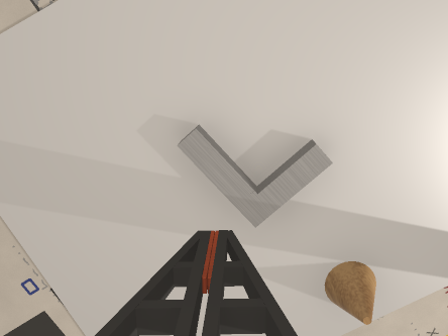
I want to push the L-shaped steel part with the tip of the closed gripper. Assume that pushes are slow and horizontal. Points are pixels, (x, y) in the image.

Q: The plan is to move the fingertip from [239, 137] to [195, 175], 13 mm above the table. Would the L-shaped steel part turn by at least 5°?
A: Yes
